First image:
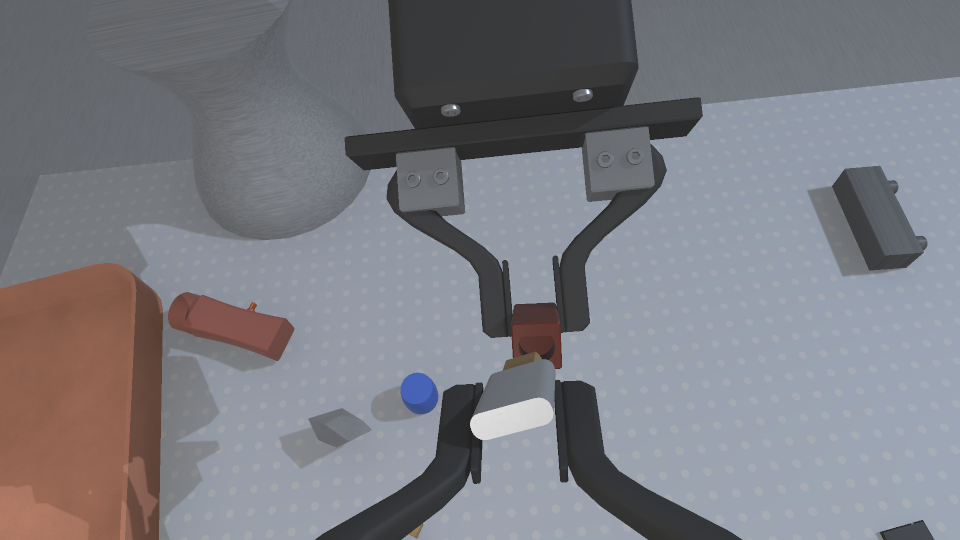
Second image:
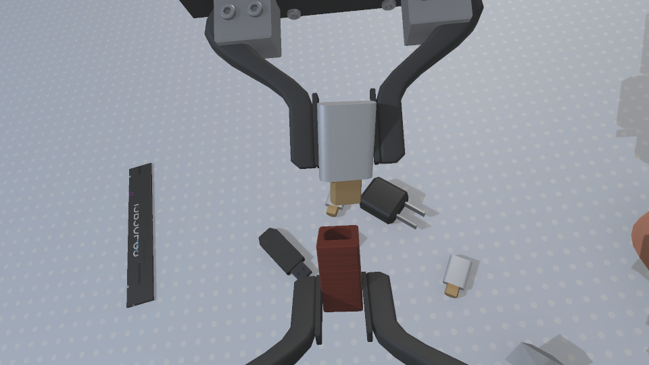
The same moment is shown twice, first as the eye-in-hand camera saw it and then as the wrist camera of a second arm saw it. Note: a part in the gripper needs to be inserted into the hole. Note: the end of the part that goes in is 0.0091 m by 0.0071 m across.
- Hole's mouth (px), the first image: [536, 346]
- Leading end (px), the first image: [524, 365]
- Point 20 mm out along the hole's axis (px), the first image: [537, 372]
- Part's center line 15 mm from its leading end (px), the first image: [518, 390]
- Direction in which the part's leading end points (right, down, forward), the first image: [0.16, -0.19, 0.97]
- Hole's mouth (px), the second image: [337, 235]
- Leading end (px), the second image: [345, 201]
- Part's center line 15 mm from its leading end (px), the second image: [346, 152]
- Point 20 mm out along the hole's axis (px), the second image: [332, 173]
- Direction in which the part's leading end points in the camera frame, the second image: [0.01, 0.94, 0.35]
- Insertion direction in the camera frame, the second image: [0.09, 0.92, 0.38]
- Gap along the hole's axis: 10 mm
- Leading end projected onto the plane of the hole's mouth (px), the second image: [348, 232]
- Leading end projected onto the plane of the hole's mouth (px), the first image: [524, 352]
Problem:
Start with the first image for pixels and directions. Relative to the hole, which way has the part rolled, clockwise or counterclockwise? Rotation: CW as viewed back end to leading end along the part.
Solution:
Counterclockwise
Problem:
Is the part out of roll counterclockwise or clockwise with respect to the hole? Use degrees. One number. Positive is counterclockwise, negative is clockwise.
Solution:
16
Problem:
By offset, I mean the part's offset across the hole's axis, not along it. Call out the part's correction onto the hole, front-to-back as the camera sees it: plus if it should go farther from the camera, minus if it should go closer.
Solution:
-2 mm
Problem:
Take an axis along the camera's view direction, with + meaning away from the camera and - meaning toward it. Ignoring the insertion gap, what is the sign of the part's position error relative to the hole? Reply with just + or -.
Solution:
+
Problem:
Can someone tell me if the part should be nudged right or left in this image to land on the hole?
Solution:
It should be nudged right.
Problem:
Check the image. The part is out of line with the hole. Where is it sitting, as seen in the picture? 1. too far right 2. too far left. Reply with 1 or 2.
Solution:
2
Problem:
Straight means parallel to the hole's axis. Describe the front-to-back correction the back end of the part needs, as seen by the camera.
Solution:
Leaning toward the camera
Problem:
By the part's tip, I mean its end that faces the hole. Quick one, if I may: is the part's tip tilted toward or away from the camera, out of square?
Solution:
Toward
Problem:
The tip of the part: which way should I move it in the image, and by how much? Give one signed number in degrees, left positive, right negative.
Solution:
5°
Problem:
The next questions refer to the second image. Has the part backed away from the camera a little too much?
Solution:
Yes
